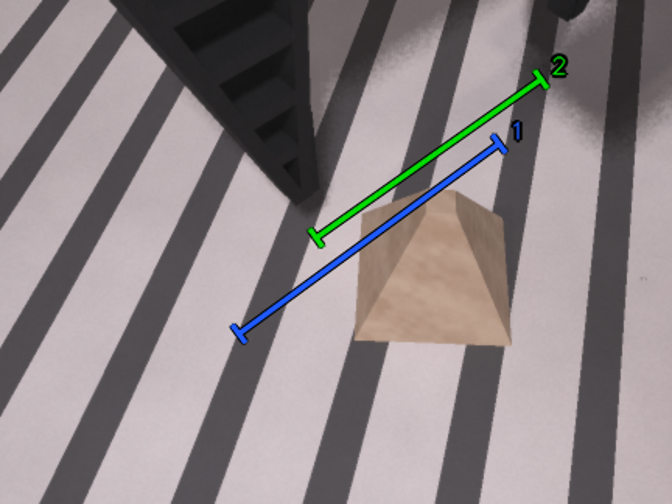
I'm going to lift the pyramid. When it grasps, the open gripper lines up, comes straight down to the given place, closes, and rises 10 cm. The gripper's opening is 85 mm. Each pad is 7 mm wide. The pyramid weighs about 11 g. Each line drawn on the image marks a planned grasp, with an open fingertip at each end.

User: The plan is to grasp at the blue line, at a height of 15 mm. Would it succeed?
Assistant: No.
